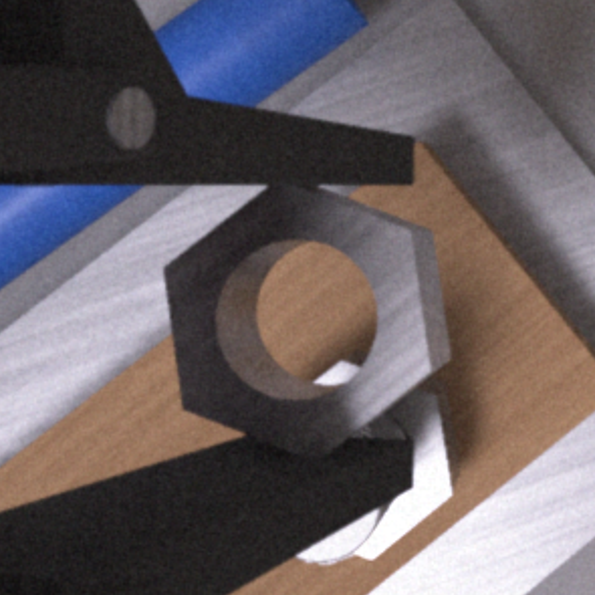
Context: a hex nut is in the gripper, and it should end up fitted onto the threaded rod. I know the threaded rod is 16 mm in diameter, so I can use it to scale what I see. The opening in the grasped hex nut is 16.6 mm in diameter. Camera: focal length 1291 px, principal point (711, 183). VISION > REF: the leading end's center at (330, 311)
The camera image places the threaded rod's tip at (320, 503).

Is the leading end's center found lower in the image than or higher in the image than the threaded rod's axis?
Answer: Higher

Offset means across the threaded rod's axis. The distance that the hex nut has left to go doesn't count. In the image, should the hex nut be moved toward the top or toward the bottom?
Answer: Bottom

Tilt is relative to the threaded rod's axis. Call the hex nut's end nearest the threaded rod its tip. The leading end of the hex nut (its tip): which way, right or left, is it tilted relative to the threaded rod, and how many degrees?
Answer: Right, 3°

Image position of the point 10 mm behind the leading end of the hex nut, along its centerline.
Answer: (306, 317)

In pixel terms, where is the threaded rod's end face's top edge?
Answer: (320, 446)

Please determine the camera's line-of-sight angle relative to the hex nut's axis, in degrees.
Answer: 14 degrees

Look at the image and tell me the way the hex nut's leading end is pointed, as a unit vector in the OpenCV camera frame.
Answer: [-0.04, 0.04, 1.00]

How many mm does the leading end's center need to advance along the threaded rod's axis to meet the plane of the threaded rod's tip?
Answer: 17.4 mm

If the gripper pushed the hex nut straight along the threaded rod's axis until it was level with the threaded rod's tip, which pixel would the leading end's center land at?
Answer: (357, 298)

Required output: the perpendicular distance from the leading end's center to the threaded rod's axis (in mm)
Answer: 26.5 mm
